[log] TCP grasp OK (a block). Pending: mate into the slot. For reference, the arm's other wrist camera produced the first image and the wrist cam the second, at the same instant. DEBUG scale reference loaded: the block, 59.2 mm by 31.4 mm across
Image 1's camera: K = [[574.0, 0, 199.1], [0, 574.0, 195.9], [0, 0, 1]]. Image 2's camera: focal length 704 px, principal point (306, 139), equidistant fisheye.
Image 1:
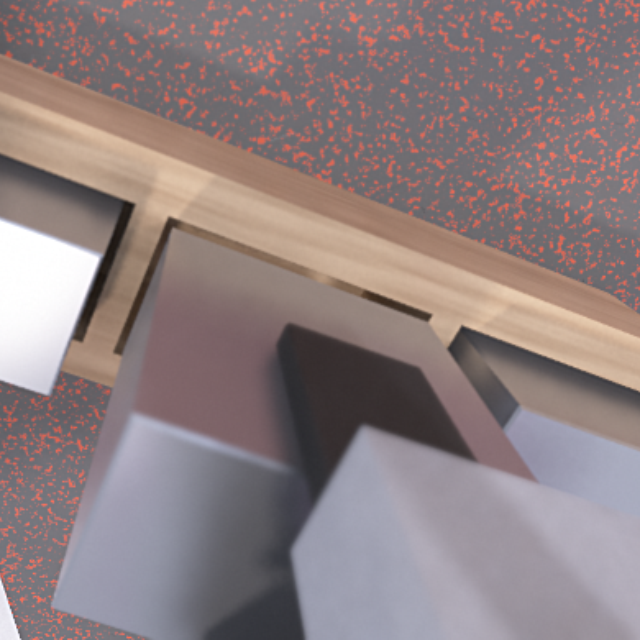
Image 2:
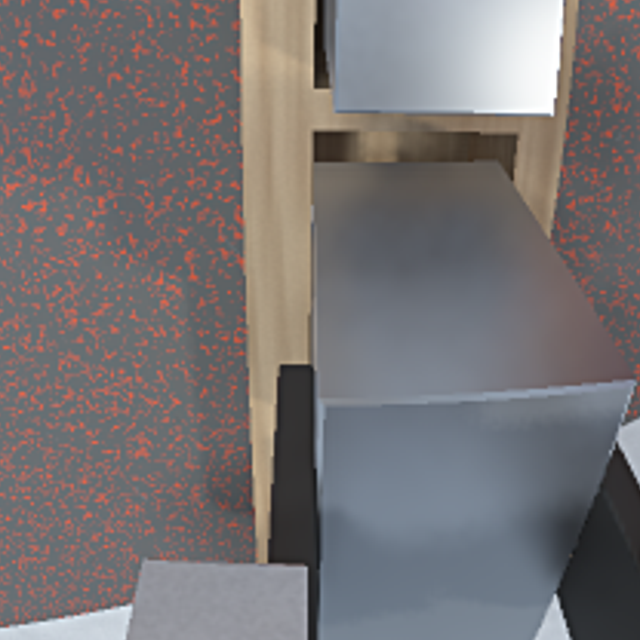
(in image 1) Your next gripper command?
Move the block 2.3 mm to the far side. Then guide it straight in.
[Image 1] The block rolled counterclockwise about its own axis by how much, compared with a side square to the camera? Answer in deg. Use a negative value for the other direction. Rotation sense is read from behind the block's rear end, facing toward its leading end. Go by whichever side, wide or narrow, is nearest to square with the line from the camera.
-32
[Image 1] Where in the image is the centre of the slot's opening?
(271, 334)
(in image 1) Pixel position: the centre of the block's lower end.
(273, 335)
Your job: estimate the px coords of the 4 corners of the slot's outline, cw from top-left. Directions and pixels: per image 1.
(168, 215), (433, 314), (360, 437), (112, 353)
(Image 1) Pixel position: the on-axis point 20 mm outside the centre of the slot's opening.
(283, 388)
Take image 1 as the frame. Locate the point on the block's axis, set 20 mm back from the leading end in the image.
(283, 391)
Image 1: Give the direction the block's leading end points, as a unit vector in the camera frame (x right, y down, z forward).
[0.03, -0.30, 0.95]
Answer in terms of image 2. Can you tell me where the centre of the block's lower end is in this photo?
(397, 307)
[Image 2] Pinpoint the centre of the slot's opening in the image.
(406, 291)
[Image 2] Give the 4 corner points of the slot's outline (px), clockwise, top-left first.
(312, 130), (518, 132), (477, 415), (308, 419)
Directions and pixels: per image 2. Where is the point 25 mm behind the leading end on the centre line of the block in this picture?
(414, 394)
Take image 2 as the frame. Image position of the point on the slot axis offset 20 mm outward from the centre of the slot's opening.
(421, 352)
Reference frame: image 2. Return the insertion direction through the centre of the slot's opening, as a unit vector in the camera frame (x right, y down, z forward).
[0.00, -0.31, 0.95]
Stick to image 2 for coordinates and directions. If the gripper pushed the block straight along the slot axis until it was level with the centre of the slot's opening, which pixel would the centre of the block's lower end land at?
(394, 296)
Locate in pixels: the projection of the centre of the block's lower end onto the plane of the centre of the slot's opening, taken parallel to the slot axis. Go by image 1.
(270, 325)
